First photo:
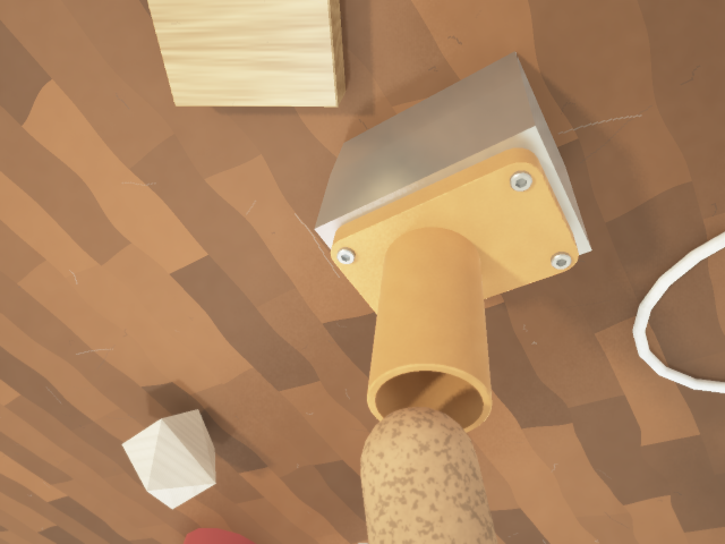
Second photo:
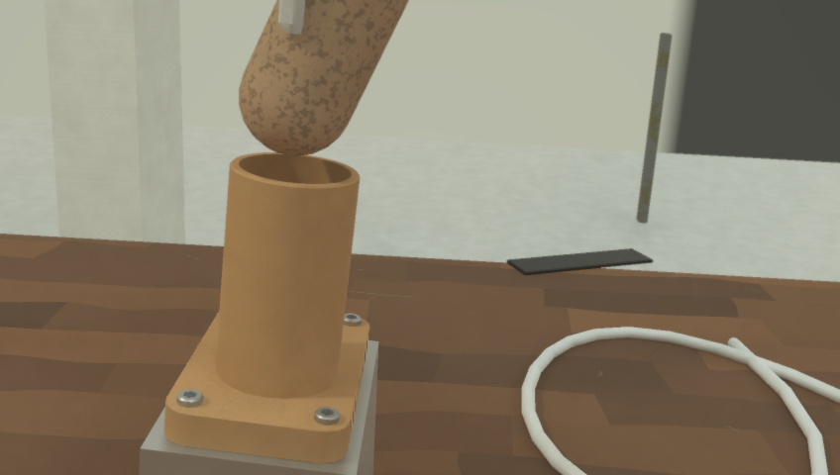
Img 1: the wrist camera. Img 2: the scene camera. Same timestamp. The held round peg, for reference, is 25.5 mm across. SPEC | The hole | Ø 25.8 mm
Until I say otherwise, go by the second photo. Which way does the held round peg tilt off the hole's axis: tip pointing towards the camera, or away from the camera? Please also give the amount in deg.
1 deg towards
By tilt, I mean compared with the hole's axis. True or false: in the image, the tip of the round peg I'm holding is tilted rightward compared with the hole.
False
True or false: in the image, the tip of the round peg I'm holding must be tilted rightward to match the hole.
True
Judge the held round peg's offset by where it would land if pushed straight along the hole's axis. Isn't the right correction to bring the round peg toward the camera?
No
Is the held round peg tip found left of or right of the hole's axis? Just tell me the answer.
Left
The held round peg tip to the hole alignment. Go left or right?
Right
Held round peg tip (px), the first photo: (408, 411)
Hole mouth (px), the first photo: (428, 404)
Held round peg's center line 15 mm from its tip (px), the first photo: (420, 478)
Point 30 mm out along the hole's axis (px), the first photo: (425, 531)
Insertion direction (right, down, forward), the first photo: [0.11, -0.66, 0.75]
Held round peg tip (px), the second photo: (273, 148)
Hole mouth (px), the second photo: (295, 168)
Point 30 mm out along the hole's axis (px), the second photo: (307, 36)
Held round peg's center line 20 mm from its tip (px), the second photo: (310, 68)
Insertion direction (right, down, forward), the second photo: [-0.13, 0.94, 0.31]
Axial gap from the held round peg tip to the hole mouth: 5 mm
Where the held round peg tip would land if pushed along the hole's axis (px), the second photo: (271, 167)
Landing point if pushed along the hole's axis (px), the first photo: (409, 395)
